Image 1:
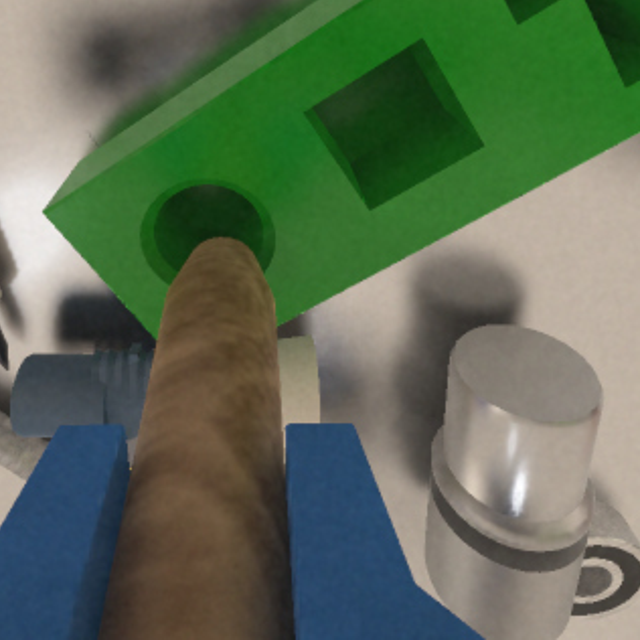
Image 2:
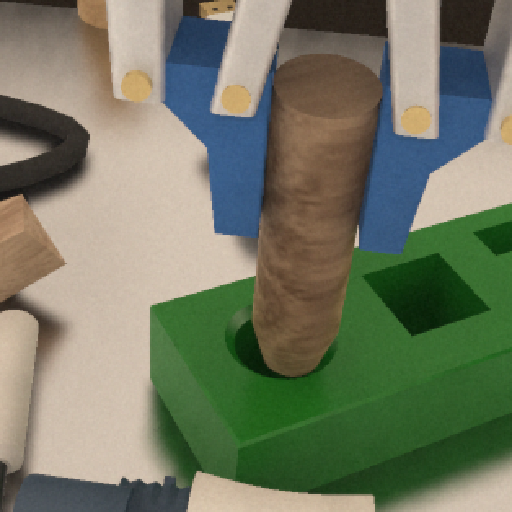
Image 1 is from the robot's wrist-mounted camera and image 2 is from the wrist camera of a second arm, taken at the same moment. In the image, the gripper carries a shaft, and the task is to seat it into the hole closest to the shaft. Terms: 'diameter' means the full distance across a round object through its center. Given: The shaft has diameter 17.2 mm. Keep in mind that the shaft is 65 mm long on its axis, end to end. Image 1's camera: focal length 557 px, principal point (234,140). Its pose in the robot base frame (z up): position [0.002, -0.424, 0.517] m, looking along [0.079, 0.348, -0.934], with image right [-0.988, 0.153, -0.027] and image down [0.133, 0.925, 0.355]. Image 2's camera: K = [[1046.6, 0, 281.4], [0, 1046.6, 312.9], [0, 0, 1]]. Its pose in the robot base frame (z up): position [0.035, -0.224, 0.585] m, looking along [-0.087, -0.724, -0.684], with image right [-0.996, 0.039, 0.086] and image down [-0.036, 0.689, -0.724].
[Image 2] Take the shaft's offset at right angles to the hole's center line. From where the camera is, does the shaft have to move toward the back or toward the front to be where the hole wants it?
back

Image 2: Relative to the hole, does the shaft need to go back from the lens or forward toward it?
Back from the lens, 5 mm.

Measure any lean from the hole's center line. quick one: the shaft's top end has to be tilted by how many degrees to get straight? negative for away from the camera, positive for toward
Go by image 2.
-4°

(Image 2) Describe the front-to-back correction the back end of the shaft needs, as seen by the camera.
Leaning away from the camera
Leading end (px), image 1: (222,265)
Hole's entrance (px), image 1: (207,240)
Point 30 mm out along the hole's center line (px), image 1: (189,370)
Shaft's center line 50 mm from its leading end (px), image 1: (199,609)
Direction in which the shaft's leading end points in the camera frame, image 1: [0.02, -0.42, 0.91]
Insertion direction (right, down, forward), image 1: [0.03, -0.36, 0.93]
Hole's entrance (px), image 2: (281,338)
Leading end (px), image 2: (291,353)
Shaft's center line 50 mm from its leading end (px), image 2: (317,160)
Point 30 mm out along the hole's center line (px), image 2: (294,223)
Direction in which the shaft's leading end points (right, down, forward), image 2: [-0.08, 0.67, 0.74]
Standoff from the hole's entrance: 1 mm
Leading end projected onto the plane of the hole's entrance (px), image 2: (291,355)
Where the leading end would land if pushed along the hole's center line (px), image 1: (222,263)
